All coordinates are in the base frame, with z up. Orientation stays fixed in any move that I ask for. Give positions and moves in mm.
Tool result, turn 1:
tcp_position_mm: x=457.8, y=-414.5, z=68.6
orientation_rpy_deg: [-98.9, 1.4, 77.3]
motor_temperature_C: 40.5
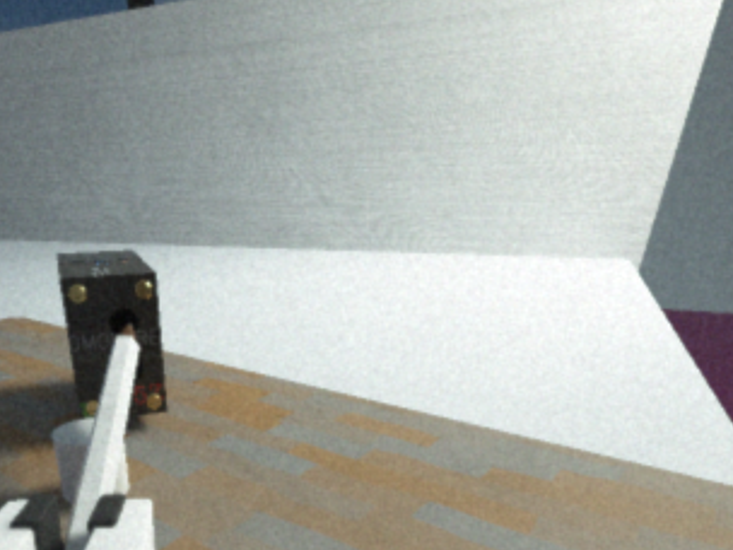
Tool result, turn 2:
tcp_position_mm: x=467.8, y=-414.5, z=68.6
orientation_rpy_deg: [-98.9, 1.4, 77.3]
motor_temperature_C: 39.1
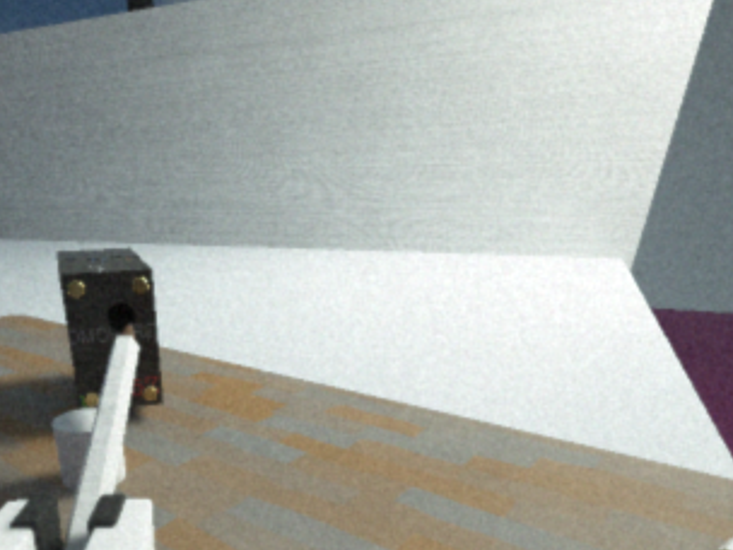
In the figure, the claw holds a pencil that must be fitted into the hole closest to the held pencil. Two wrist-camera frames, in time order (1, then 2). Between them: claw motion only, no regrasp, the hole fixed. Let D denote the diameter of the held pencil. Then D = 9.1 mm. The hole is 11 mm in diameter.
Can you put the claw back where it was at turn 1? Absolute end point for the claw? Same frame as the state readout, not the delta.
x=457.8, y=-414.5, z=68.6
